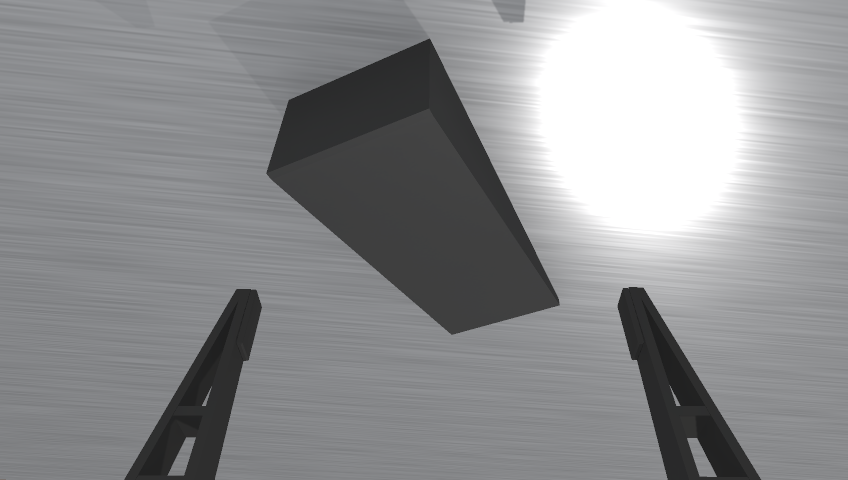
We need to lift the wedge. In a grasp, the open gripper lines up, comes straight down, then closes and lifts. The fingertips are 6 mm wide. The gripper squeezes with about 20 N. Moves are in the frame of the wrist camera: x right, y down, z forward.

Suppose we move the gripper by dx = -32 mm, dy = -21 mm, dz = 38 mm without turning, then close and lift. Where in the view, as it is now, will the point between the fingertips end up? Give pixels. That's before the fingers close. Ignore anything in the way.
[319, 207]

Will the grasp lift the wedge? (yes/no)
no
